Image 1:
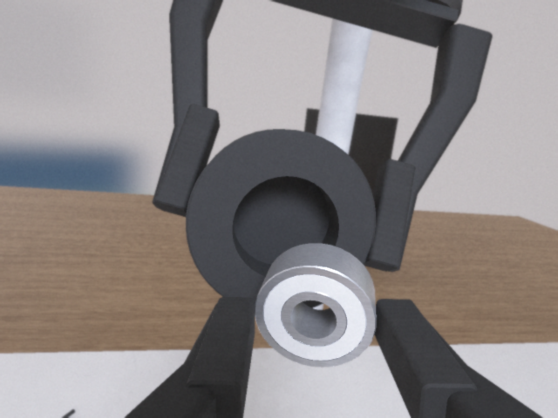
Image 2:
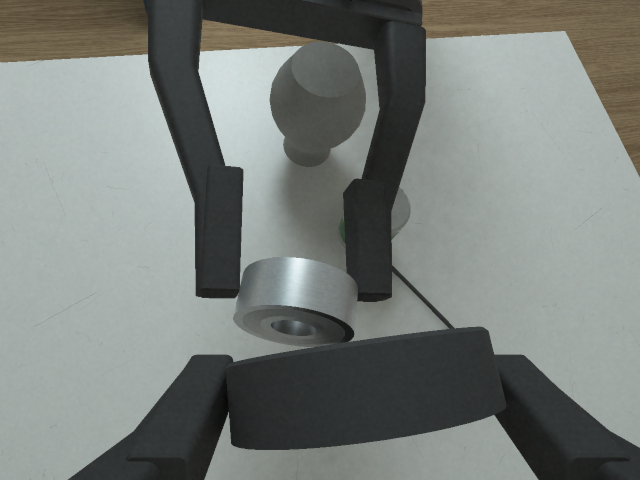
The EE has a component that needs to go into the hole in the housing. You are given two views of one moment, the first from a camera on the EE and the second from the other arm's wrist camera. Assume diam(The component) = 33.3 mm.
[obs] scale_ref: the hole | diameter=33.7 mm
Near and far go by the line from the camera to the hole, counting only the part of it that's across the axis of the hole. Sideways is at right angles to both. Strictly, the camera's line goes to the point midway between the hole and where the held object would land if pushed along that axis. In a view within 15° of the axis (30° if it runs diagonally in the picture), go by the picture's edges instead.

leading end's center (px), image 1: (318, 292)
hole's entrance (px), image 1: (286, 229)
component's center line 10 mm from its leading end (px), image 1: (314, 312)
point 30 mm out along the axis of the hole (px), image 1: (302, 263)
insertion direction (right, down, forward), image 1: [-0.10, -0.21, 0.97]
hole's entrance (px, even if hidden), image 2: (350, 347)
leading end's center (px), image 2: (293, 328)
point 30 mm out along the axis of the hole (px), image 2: (332, 228)
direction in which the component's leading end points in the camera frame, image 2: [-0.12, 0.86, -0.50]
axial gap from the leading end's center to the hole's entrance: 7.8 mm
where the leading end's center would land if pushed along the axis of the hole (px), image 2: (297, 357)
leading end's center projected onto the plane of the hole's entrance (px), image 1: (313, 282)
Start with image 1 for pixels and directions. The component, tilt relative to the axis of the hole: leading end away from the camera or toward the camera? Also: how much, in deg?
toward, 1°
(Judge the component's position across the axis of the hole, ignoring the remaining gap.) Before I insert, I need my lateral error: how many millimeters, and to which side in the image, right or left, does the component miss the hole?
0.6 mm, right
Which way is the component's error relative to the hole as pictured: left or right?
Right
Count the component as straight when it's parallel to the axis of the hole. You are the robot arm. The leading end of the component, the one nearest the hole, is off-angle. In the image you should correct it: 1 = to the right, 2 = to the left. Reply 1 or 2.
2
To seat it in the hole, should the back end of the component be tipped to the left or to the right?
right
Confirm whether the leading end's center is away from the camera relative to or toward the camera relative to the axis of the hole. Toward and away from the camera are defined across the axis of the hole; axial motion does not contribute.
away
